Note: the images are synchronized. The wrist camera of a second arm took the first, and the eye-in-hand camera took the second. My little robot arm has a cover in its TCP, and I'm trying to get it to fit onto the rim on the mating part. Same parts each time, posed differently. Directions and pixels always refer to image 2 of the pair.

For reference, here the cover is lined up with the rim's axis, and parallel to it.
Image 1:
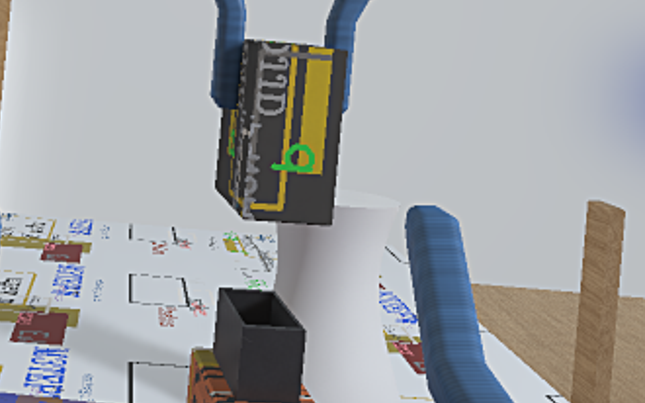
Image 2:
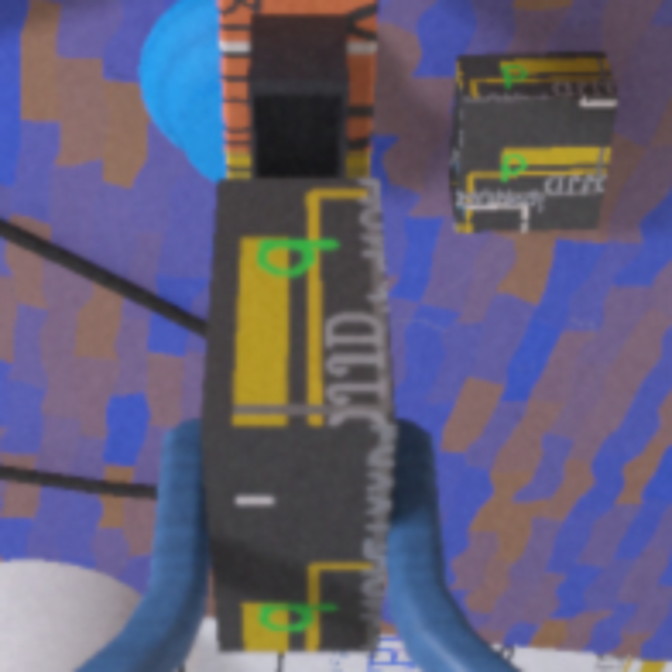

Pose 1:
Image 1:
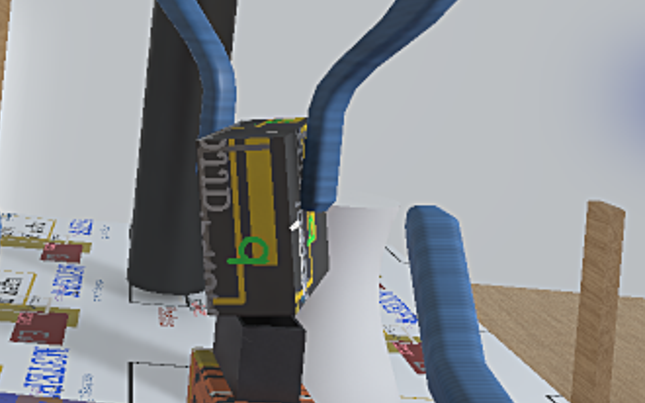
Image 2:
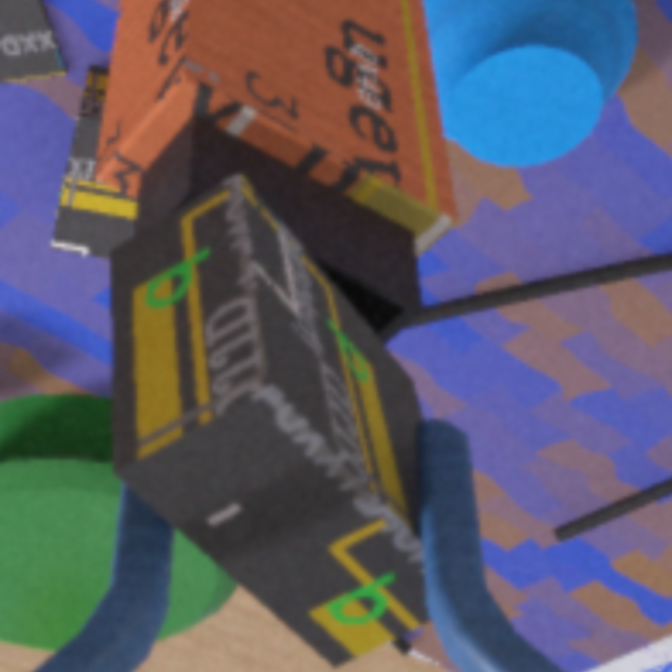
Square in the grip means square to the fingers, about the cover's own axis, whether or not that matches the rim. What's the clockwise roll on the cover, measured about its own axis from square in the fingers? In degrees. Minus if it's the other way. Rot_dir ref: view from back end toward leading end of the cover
-32

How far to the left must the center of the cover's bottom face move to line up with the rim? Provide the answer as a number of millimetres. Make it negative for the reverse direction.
-1.3

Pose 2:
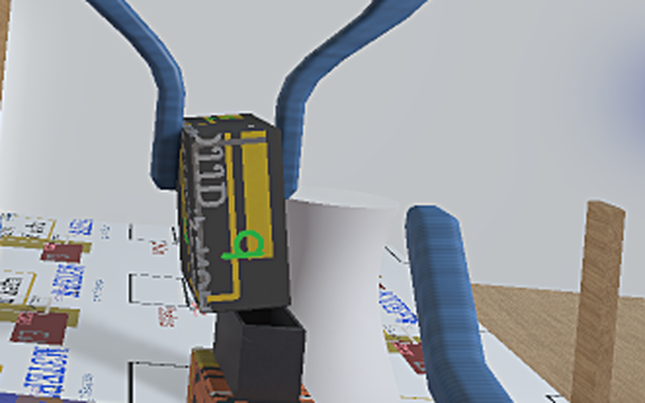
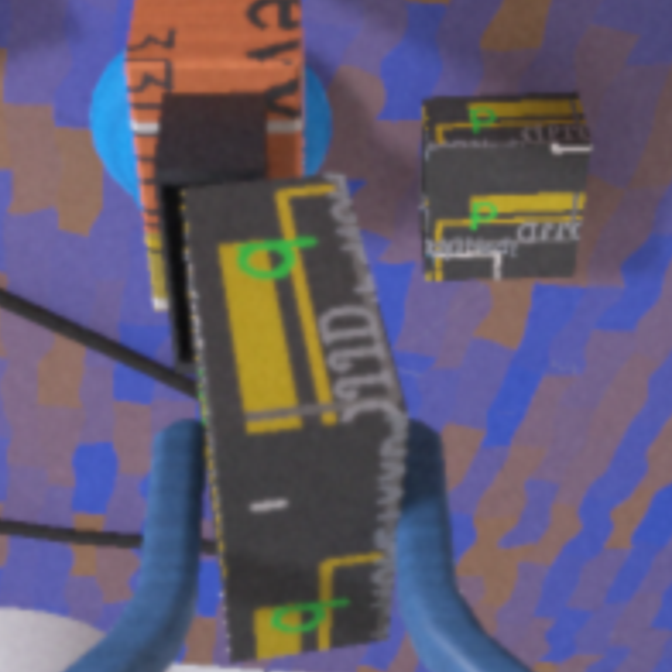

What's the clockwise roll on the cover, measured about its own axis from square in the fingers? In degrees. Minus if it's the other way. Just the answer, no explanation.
0

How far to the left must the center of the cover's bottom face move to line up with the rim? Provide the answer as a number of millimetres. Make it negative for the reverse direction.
+5.5

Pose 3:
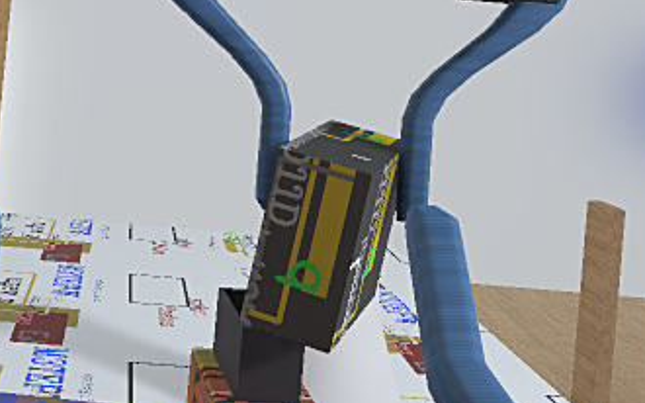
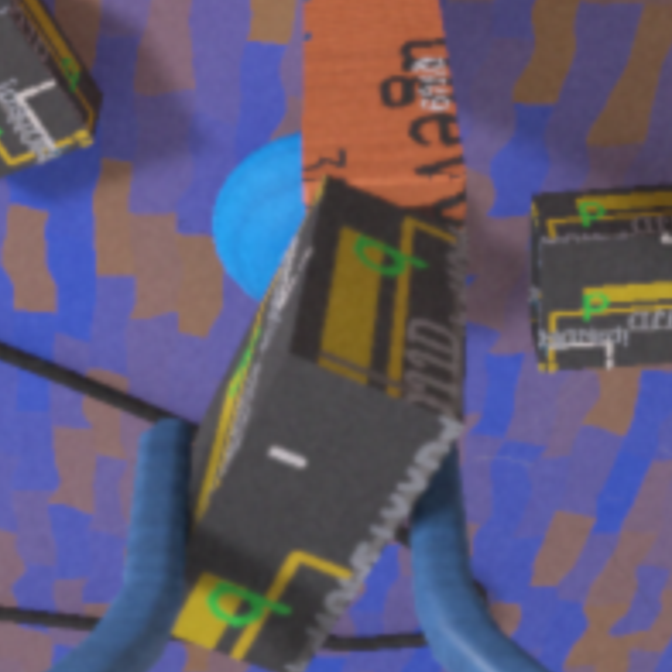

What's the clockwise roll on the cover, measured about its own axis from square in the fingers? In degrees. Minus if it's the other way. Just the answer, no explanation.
+23

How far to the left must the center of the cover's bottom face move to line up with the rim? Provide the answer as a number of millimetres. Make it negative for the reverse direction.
-7.1
